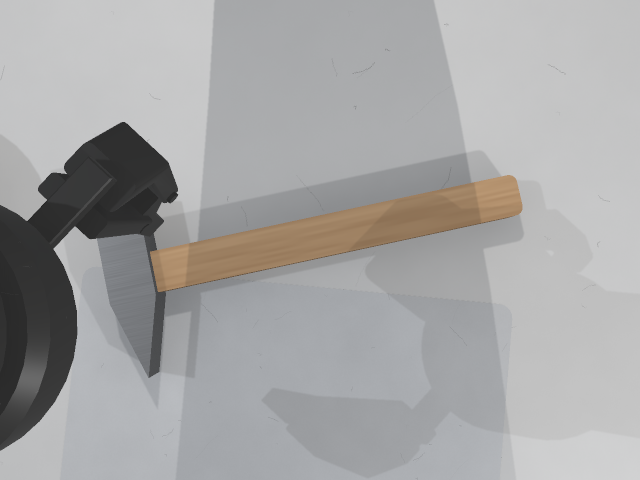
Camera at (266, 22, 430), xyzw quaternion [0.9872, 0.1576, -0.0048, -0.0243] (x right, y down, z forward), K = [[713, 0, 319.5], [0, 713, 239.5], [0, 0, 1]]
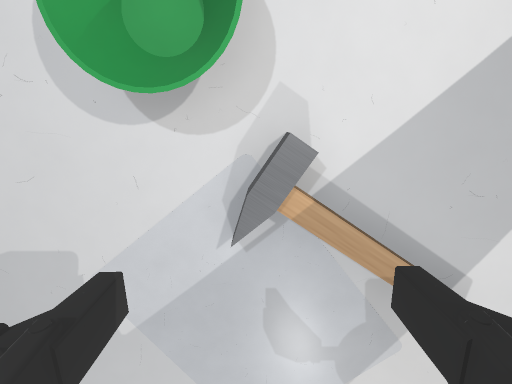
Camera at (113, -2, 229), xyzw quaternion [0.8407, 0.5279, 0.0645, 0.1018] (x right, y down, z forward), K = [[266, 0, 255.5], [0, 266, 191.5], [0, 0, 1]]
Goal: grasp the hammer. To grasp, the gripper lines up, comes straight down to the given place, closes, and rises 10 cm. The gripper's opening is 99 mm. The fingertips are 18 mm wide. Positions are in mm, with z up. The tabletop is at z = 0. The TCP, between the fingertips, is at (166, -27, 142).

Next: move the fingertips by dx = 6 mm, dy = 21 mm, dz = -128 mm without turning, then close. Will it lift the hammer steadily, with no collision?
Yes
